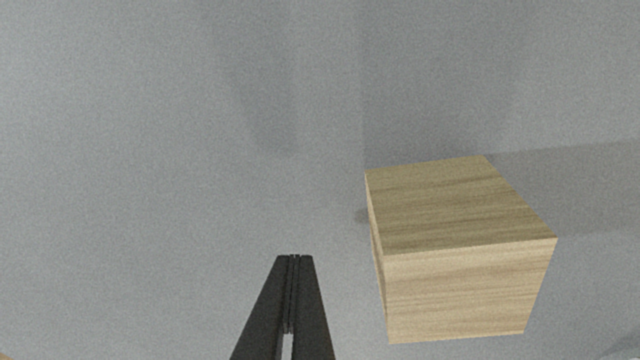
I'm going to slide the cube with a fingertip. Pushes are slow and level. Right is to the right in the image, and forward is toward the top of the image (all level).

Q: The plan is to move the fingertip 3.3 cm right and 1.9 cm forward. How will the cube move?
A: It slides, and turns clockwise by about 25° (seen from above).
